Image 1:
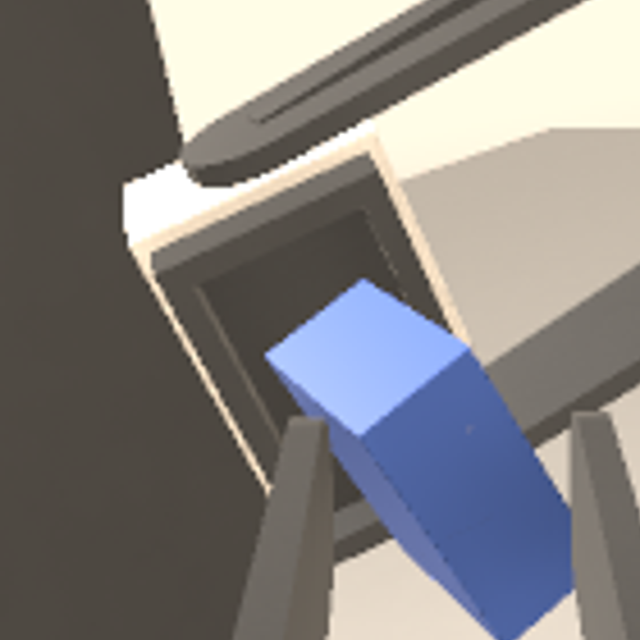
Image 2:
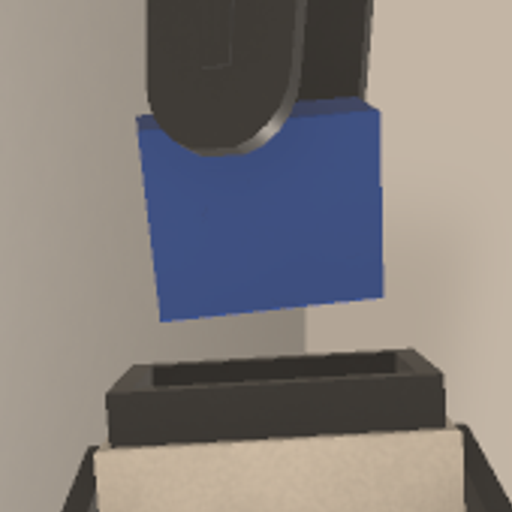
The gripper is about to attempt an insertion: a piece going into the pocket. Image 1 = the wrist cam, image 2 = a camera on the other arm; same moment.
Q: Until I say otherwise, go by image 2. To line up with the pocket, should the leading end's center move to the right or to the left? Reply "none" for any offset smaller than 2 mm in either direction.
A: none
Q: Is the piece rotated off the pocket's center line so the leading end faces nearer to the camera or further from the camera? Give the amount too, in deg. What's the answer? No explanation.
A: 14.9° further
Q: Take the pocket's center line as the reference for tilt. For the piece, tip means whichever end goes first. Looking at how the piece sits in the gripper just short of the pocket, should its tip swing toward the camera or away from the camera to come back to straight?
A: Its tip should swing 14.9° toward the camera.
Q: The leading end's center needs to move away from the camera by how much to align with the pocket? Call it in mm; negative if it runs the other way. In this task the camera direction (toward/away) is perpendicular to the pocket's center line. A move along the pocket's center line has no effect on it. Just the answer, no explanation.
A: 1.9
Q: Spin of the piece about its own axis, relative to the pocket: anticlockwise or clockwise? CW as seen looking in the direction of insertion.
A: Anticlockwise
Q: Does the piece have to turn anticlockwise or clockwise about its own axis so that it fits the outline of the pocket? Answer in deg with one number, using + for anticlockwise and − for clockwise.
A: -6.8
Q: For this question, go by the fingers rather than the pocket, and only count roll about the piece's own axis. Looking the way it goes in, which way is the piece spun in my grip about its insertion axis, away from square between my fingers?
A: Counterclockwise
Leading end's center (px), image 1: [382, 418]
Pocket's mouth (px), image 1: [347, 383]
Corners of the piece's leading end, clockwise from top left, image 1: [263, 355], [362, 278], [489, 475], [401, 548]
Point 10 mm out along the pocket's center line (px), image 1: [364, 430]
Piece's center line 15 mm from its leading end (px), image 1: [457, 479]
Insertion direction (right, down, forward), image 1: [-0.24, -0.39, 0.89]
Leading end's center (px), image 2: [267, 295]
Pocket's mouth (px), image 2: [274, 368]
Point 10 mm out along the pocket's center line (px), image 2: [269, 284]
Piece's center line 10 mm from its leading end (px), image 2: [260, 210]
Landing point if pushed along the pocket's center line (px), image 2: [271, 371]
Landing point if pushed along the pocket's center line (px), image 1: [366, 377]
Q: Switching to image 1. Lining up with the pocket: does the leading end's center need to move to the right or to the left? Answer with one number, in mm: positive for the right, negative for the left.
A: -1.9
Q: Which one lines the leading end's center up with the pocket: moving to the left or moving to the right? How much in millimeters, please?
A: 1.9 mm left
